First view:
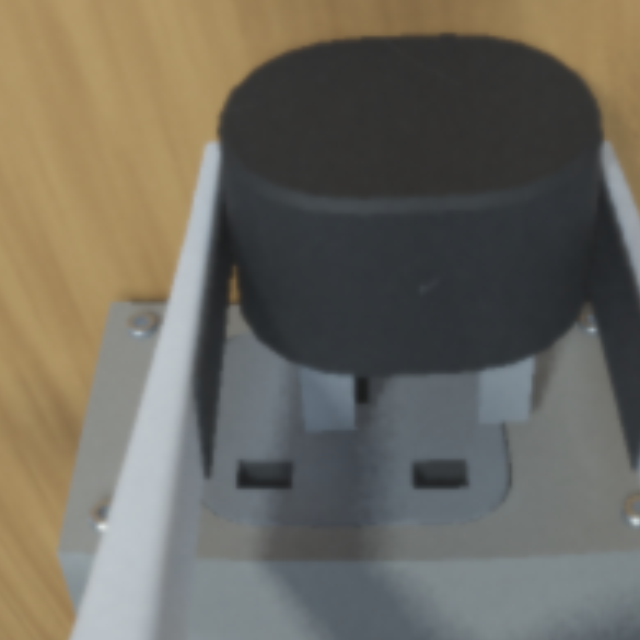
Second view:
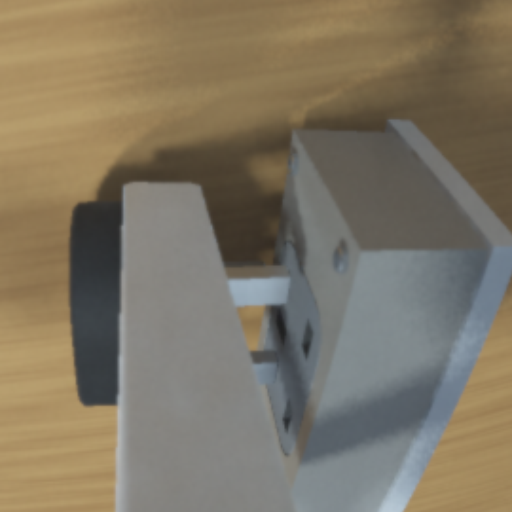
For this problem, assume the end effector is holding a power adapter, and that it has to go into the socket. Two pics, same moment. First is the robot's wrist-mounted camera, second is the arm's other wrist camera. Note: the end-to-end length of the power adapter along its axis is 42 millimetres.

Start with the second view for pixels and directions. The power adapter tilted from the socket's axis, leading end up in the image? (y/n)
Yes

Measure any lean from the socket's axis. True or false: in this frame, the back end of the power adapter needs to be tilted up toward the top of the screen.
True
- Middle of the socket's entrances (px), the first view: (351, 420)
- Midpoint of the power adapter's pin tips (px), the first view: (412, 366)
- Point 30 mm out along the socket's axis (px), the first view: (353, 247)
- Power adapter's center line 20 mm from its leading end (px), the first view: (411, 253)
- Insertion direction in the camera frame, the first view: [0.00, 0.88, 0.48]
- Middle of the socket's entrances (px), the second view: (288, 348)
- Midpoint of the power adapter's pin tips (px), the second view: (273, 298)
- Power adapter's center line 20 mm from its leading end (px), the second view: (180, 302)
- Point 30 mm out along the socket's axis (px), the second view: (147, 350)
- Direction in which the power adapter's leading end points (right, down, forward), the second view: [1.00, -0.03, -0.02]
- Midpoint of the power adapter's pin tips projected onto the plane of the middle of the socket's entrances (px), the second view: (287, 298)
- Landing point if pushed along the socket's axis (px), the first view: (411, 382)
